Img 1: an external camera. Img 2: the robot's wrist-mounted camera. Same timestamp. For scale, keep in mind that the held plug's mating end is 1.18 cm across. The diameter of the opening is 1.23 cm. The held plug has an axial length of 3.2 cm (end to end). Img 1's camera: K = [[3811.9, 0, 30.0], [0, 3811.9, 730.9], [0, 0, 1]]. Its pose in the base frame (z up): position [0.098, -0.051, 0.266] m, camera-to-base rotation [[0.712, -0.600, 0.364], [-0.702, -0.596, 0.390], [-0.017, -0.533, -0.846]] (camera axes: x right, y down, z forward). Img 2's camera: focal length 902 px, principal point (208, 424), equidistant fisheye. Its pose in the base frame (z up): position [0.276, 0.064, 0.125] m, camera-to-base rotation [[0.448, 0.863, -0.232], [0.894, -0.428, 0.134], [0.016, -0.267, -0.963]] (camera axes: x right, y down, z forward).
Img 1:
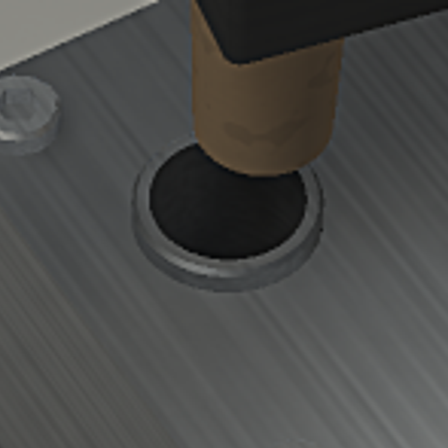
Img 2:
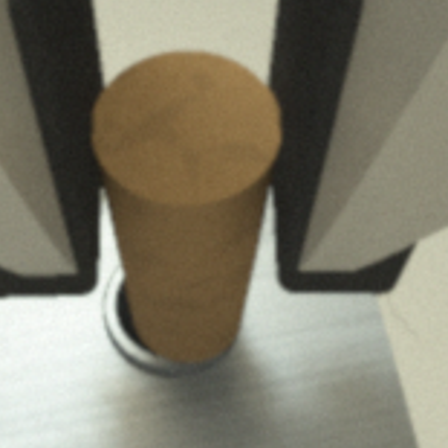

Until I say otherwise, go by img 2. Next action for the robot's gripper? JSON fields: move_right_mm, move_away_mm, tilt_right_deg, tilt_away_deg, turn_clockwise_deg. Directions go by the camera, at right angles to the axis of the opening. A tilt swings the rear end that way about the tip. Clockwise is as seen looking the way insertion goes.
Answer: {"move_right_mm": -1.6, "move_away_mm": 3.4, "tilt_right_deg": 0, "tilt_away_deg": 0, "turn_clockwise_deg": 0}
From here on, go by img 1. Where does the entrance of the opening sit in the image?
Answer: (227, 198)
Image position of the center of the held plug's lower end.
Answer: (263, 121)
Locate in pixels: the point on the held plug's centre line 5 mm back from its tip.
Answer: (265, 77)
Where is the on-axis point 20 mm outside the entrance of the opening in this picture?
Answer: (235, 20)
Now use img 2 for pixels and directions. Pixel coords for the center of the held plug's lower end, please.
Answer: (188, 310)
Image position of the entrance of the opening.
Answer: (172, 303)
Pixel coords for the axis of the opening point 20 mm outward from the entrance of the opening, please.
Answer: (167, 210)
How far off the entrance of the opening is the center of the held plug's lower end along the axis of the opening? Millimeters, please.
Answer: 5.9 mm
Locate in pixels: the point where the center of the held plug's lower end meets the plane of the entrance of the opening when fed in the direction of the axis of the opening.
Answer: (188, 332)
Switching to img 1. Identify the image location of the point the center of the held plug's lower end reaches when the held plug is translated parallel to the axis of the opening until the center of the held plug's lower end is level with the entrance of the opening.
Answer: (260, 172)
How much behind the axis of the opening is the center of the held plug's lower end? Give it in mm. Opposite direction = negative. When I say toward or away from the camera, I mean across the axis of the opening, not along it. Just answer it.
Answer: +2.8
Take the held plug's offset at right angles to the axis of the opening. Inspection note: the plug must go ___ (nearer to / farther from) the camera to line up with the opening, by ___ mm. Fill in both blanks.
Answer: Nearer to, 2.8 mm
